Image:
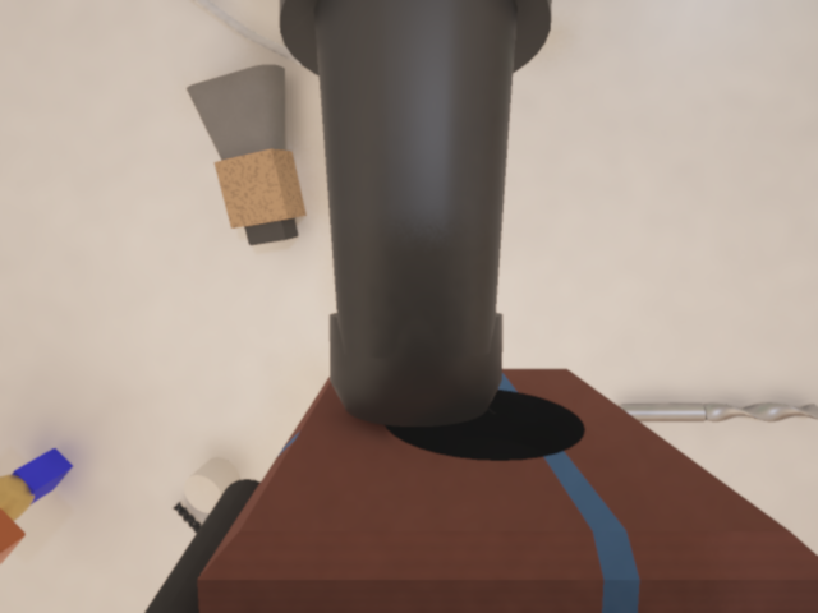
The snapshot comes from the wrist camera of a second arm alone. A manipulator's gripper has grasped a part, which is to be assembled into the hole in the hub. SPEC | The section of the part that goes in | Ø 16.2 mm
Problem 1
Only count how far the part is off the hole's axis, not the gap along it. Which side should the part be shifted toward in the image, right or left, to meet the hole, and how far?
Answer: Right, 6.1 mm
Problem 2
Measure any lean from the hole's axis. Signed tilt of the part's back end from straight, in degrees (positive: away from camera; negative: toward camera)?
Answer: +4.1°
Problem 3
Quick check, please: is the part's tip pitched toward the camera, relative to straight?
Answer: Yes
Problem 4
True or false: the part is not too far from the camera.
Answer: False
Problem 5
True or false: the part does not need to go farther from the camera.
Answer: True
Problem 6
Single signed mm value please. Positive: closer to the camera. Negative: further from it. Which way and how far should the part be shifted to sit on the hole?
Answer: 0.8
